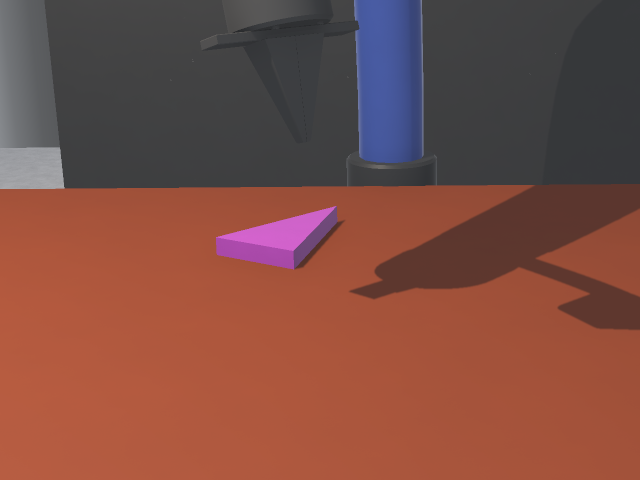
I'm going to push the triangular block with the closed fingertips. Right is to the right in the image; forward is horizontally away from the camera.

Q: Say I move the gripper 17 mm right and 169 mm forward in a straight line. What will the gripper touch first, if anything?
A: Nothing
